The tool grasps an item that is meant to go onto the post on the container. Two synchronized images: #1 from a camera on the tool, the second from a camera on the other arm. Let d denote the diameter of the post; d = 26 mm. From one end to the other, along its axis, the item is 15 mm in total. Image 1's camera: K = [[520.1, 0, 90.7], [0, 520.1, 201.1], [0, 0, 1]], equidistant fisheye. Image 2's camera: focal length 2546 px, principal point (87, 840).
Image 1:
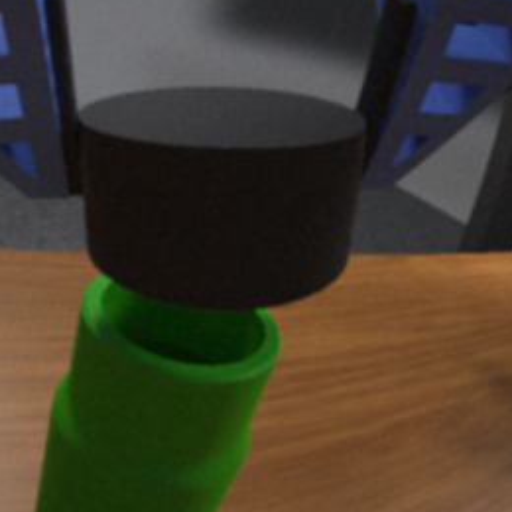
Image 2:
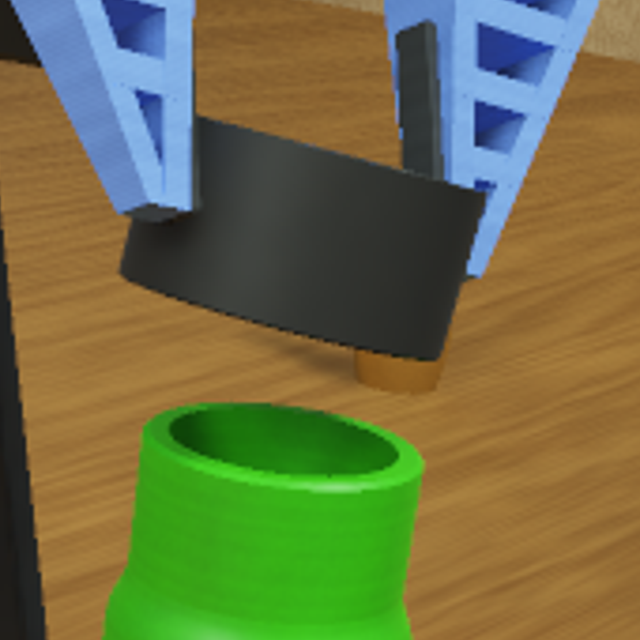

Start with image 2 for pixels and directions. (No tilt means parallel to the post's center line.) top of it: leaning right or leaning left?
right

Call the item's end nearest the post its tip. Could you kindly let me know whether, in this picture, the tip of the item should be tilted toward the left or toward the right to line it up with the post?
The tip should be tilted toward the right.

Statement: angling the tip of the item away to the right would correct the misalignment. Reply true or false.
true

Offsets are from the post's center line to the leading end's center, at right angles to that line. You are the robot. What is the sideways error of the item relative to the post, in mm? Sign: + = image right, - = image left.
-2.0 mm

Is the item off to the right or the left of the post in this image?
The left

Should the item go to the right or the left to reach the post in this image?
The right

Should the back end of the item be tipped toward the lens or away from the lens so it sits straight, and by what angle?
Toward the lens, 9°

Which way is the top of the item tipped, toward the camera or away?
away

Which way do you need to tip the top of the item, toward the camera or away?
toward
